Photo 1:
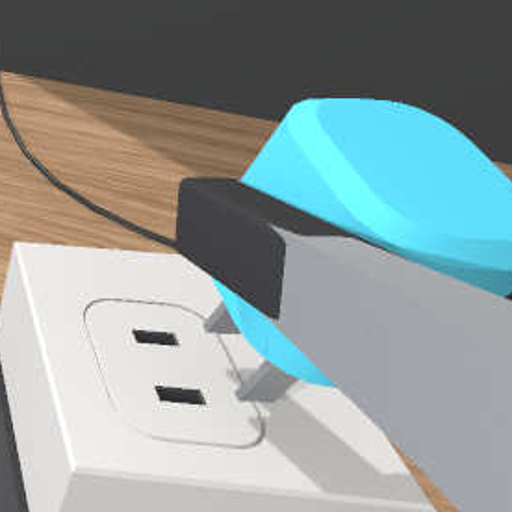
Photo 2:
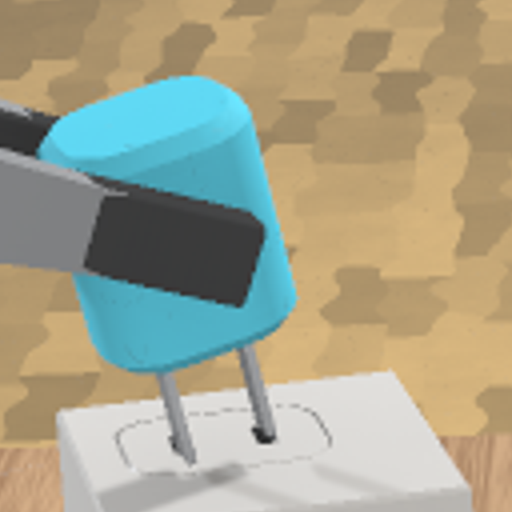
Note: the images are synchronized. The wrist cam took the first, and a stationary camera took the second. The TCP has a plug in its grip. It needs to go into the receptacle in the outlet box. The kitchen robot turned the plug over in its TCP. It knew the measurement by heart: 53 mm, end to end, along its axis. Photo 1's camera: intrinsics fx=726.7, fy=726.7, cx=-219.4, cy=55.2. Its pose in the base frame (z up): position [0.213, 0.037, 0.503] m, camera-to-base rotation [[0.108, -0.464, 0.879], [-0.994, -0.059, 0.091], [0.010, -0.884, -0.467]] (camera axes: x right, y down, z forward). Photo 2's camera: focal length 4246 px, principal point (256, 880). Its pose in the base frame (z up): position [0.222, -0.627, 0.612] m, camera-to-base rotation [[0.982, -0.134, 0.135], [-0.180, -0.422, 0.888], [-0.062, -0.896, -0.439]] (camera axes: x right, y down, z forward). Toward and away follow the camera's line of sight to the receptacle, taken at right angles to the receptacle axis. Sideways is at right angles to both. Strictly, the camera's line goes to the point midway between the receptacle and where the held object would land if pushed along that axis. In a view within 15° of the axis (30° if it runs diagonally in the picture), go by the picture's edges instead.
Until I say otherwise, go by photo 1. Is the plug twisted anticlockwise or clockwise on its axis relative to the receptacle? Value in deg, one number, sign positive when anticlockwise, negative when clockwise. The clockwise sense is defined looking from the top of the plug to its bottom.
5.9

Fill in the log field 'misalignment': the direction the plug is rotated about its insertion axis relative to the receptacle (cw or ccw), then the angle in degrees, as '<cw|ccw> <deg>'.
ccw 5.9

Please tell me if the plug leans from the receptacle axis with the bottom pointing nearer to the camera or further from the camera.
Further

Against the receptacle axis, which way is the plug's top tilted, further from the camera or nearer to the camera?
Nearer

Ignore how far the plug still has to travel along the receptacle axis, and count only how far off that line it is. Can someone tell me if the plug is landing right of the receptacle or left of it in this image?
It's landing right of it.

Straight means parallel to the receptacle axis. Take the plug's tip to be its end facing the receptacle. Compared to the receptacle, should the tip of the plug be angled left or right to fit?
Right.

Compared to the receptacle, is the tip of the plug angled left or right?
Left.
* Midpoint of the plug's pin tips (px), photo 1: (235, 363)
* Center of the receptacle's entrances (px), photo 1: (167, 365)
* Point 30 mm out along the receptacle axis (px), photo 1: (214, 241)
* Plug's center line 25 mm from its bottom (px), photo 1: (309, 283)
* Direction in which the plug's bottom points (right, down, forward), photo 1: [-0.07, 0.77, 0.63]
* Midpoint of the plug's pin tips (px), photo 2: (227, 443)
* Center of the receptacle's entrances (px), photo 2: (222, 439)
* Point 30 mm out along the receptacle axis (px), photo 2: (209, 249)
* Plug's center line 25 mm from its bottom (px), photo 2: (186, 294)
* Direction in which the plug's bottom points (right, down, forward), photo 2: [0.23, 0.82, 0.53]
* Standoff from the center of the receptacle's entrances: 3.3 mm
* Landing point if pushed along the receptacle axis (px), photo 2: (228, 464)
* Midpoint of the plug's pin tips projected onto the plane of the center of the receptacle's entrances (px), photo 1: (230, 375)

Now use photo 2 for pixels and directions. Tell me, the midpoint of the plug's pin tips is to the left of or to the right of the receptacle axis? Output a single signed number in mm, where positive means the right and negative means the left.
0.6

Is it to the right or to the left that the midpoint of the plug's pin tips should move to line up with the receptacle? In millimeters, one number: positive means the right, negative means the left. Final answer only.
-0.6
